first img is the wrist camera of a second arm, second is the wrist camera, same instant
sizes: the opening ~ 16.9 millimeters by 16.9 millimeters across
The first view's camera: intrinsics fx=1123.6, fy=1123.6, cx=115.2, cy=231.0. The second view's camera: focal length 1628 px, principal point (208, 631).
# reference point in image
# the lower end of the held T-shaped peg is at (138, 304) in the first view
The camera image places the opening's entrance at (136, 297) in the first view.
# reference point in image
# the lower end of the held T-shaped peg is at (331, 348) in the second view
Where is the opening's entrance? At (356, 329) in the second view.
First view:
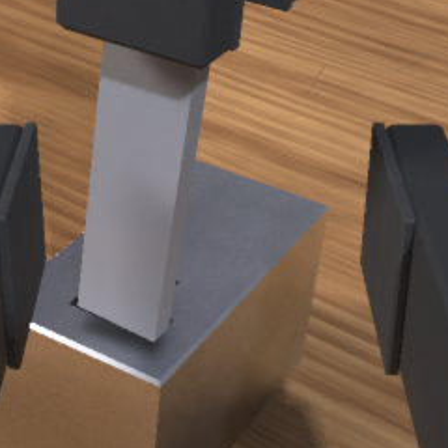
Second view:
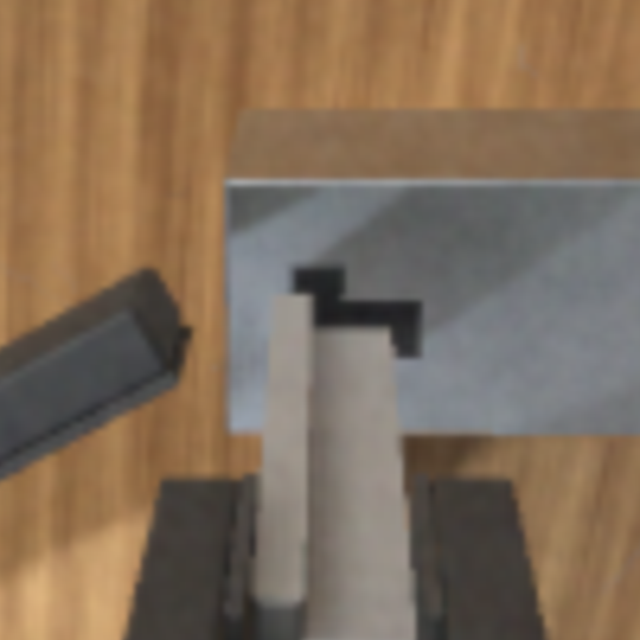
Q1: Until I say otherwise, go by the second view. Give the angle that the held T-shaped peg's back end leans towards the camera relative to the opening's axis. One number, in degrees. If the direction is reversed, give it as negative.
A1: -3.2

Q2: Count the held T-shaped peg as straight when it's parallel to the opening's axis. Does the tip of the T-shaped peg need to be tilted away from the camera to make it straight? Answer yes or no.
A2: yes

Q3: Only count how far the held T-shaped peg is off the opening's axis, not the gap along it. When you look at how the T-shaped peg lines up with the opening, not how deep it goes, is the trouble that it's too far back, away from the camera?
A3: Yes
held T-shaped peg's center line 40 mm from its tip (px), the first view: (166, 94)
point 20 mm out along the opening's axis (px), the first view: (143, 199)
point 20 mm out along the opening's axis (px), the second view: (357, 386)
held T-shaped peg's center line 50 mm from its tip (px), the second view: (333, 541)
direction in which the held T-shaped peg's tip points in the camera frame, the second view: [0.06, -0.54, 0.84]
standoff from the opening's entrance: 1.3 mm
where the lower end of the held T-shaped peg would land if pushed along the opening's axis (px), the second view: (331, 344)
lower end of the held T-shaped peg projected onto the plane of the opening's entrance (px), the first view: (137, 310)

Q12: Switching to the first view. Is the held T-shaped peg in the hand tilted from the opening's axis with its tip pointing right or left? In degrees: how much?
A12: left, 3.0°

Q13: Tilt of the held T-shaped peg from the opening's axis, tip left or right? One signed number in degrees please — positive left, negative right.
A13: +3.0
